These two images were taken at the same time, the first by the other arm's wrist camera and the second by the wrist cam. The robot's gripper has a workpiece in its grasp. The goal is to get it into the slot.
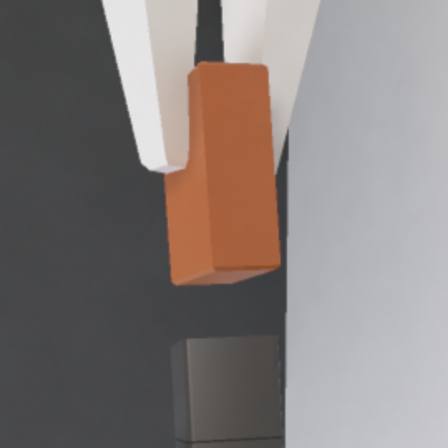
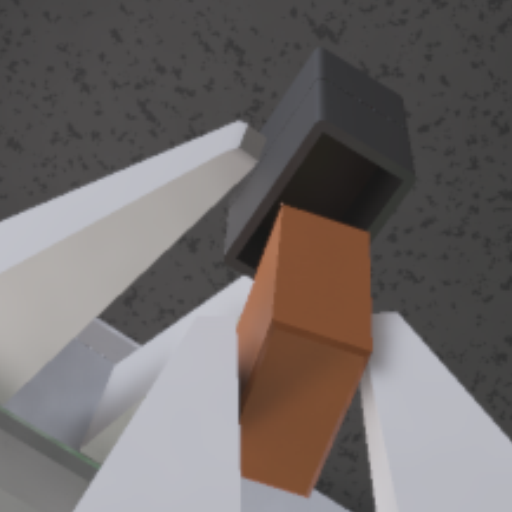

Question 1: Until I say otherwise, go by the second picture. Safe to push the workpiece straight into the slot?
No. Turn the workpiece 13° clockwise, as seen from its back end. Shift the workpiece 2.3 mm to the right and 4.1 mm nearer to the camera. Then guide it straight in.
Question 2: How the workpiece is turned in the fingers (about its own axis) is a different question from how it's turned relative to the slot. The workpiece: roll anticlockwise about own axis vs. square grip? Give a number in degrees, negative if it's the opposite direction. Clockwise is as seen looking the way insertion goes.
-19
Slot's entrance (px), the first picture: (221, 341)
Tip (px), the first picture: (224, 277)
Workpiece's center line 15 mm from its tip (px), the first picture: (217, 176)
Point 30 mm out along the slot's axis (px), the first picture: (210, 145)
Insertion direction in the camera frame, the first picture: [0.05, 1.00, 0.04]
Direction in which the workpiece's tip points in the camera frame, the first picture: [0.07, 1.00, 0.06]
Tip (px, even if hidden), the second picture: (299, 285)
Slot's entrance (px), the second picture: (318, 220)
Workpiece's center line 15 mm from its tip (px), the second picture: (295, 347)
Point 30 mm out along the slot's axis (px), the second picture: (319, 338)
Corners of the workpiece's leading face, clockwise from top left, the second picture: (285, 208), (362, 233), (311, 358), (238, 334)
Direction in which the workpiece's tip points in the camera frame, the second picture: [0.06, -0.48, 0.88]
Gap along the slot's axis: 9.2 mm
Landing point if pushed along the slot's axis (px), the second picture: (299, 251)
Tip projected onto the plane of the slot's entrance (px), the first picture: (227, 339)
